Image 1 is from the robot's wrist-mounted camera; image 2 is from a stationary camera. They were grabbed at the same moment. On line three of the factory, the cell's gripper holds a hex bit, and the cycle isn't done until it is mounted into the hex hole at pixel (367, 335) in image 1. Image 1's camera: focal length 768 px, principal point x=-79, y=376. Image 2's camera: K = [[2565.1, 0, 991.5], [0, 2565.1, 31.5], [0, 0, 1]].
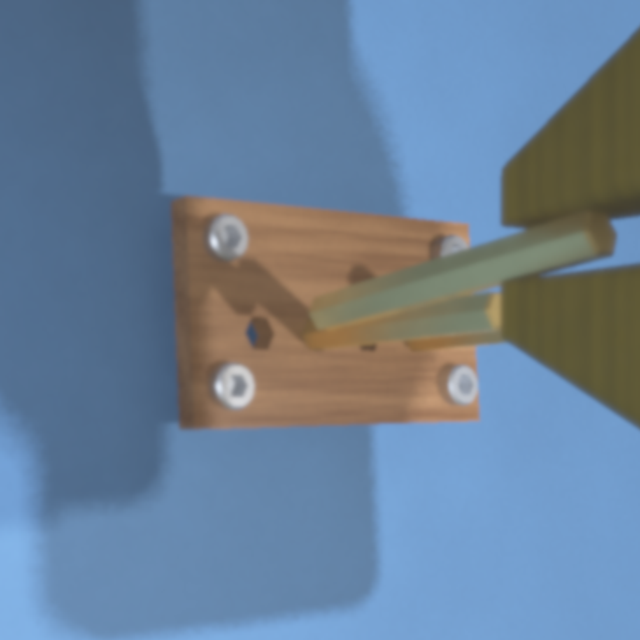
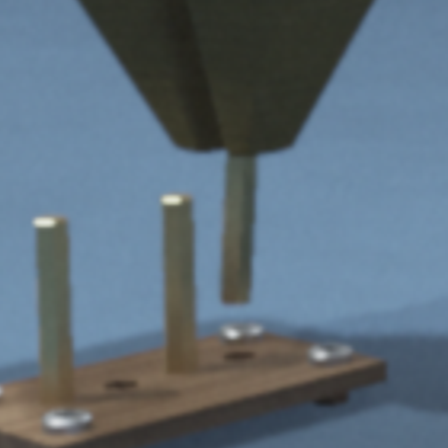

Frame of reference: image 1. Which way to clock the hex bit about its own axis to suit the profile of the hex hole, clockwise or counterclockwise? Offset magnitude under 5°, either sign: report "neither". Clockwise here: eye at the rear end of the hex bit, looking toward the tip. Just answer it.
neither
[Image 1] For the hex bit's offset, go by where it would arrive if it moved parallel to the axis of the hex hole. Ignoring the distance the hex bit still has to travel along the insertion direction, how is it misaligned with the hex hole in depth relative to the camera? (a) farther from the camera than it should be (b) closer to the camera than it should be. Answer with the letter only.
b
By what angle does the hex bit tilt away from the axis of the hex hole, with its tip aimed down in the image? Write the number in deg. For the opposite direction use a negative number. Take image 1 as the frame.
+6
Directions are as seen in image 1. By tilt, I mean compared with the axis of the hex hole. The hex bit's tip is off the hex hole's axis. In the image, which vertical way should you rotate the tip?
Up
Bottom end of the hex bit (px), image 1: x=321, y=314
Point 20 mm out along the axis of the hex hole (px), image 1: x=517, y=318
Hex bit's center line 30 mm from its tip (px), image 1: x=599, y=233
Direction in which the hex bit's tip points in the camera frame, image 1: [-0.35, 0.17, 0.92]
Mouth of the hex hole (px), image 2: x=121, y=385
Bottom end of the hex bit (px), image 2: x=234, y=301
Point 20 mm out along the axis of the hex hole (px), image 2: x=116, y=240
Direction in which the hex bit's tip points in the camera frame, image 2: [-0.10, 0.98, 0.20]
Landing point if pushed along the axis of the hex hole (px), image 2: x=236, y=360
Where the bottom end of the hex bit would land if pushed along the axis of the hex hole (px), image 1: x=269, y=322
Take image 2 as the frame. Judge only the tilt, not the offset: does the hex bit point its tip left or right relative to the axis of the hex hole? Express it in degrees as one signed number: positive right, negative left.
-4
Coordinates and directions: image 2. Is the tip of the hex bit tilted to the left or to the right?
The tip is tilted to the left.
